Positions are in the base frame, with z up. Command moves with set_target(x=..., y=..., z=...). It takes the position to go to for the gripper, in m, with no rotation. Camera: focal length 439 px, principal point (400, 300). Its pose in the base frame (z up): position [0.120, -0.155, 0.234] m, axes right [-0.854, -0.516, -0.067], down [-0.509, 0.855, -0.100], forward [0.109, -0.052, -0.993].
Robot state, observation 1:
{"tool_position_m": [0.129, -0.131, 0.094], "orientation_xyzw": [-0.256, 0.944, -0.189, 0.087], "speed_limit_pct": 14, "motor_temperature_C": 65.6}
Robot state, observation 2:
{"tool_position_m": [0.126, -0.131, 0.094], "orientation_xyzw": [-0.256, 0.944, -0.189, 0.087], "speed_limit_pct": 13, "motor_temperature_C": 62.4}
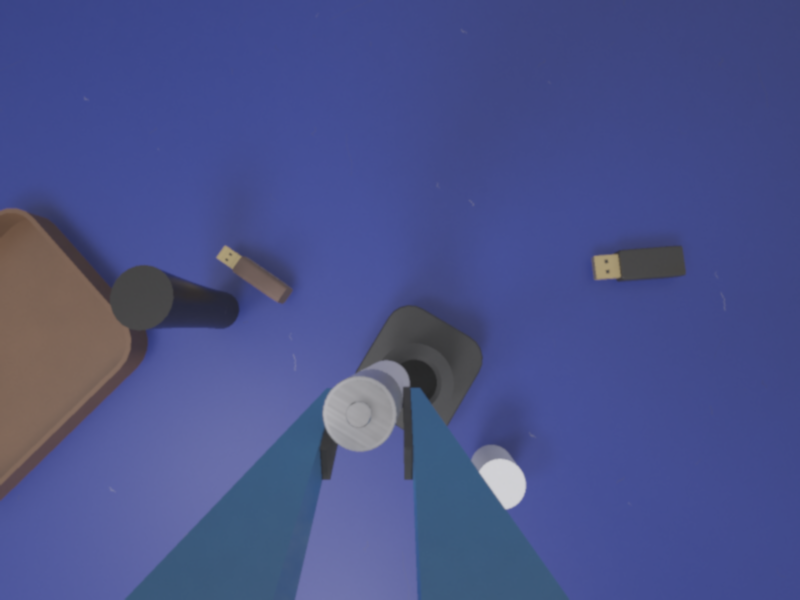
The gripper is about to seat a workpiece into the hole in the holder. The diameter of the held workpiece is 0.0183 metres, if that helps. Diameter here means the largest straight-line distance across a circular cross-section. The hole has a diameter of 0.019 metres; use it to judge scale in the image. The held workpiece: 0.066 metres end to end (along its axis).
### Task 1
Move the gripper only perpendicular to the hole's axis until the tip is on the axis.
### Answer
set_target(x=0.117, y=-0.136, z=0.094)
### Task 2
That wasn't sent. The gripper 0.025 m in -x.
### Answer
set_target(x=0.101, y=-0.131, z=0.094)
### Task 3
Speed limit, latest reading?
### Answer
13%
